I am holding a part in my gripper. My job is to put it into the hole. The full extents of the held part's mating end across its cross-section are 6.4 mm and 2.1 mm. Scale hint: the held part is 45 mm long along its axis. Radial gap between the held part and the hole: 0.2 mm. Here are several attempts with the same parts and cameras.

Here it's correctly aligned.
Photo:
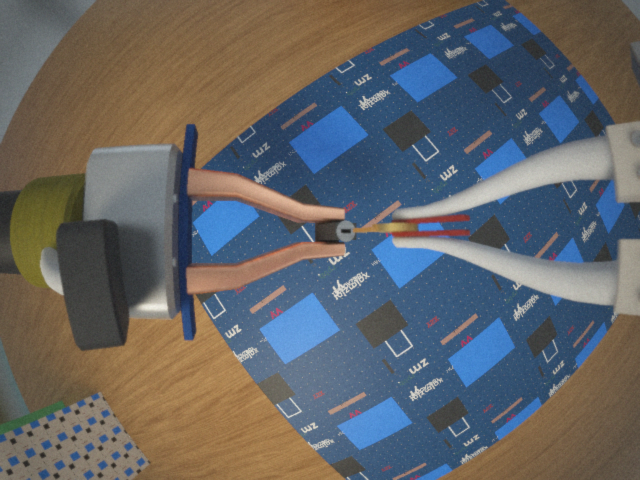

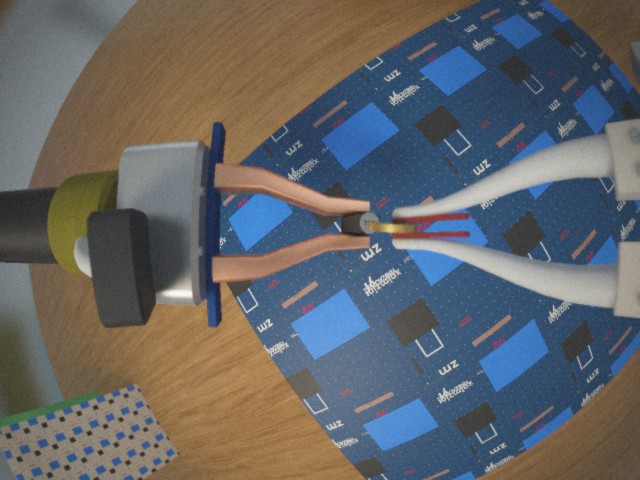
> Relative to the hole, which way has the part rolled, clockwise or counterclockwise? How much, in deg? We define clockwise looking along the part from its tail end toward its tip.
0°
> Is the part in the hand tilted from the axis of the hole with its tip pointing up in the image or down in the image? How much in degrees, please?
5° up
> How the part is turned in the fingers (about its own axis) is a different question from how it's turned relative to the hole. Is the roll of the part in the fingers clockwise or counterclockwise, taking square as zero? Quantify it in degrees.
0°
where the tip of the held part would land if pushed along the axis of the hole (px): (365, 223)
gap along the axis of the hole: 5.2 mm

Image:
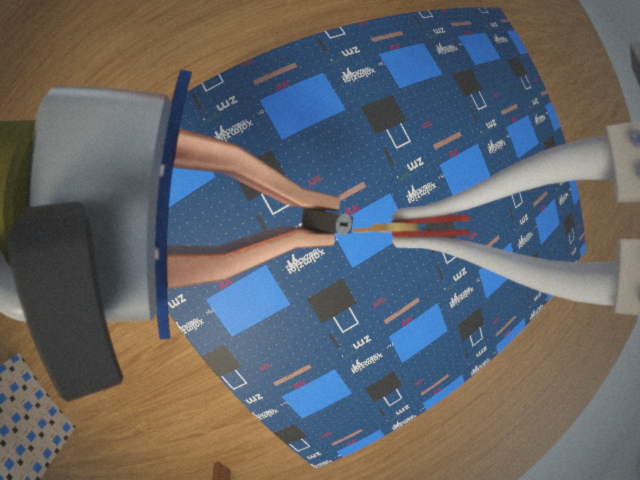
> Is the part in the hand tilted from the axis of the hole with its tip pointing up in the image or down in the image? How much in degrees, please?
9° down
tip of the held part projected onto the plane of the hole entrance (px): (345, 228)
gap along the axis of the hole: 8.0 mm

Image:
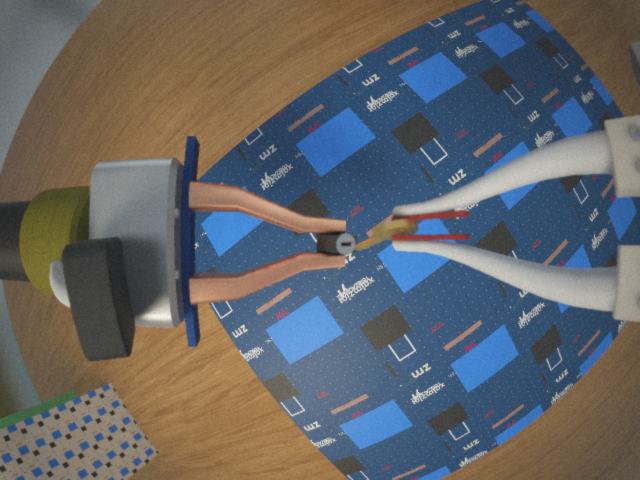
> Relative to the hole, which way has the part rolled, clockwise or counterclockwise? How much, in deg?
0°
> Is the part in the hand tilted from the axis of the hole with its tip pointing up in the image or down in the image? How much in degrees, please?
17° down
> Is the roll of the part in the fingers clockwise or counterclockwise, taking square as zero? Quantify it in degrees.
0°
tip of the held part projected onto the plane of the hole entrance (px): (348, 247)
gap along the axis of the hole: 12.3 mm

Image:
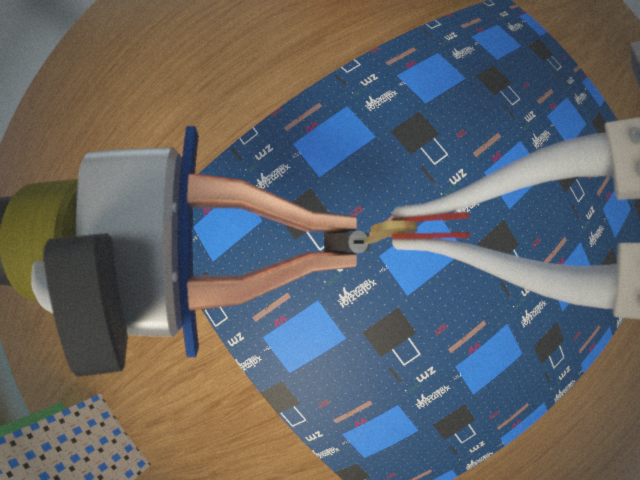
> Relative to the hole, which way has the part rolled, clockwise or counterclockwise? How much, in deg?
1° clockwise
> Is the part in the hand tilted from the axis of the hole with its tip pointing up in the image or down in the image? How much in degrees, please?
9° down
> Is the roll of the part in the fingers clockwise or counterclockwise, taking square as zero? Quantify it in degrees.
0°
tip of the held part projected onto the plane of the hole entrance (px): (367, 241)
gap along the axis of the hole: 0.5 mm
